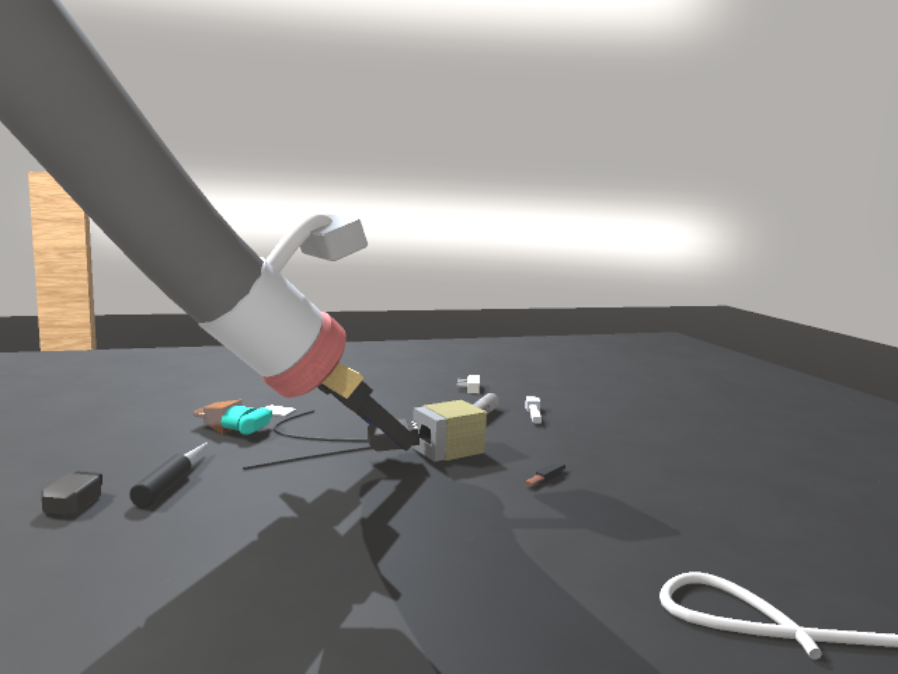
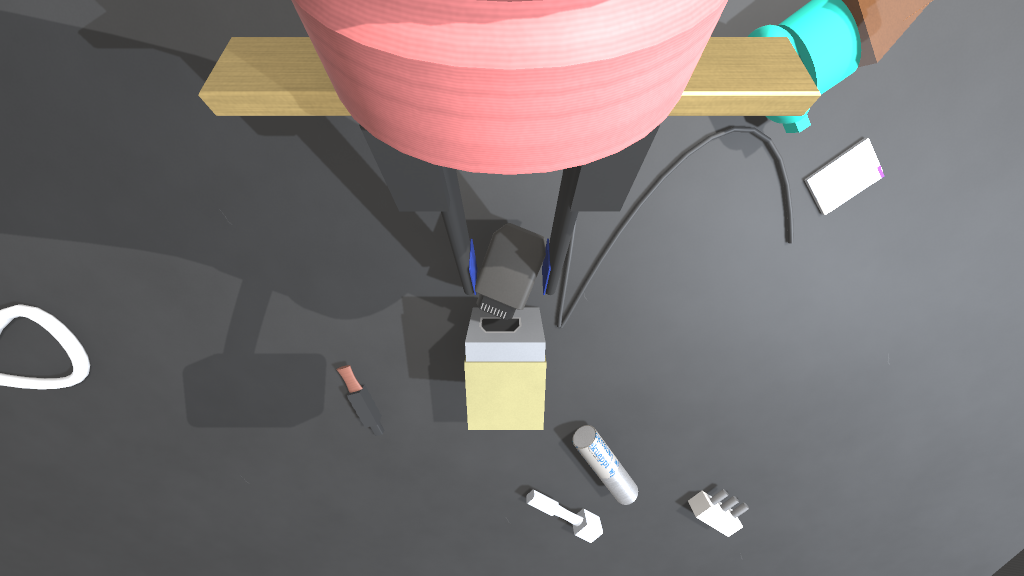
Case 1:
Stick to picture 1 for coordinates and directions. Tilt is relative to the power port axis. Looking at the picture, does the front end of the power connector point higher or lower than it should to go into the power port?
lower

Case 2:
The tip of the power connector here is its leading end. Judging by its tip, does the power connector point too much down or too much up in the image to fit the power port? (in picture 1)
down

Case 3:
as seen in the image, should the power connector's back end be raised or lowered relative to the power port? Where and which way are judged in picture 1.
it should be lowered.

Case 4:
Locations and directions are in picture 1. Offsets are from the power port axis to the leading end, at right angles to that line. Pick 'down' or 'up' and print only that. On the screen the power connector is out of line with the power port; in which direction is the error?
up

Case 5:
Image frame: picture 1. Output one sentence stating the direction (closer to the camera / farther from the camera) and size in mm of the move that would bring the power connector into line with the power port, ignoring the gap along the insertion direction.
Move it 4.1 mm farther from the camera.

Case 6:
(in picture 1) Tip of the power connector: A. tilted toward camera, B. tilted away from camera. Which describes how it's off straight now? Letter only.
A

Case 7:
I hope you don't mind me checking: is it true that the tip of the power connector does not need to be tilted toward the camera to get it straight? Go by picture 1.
Yes
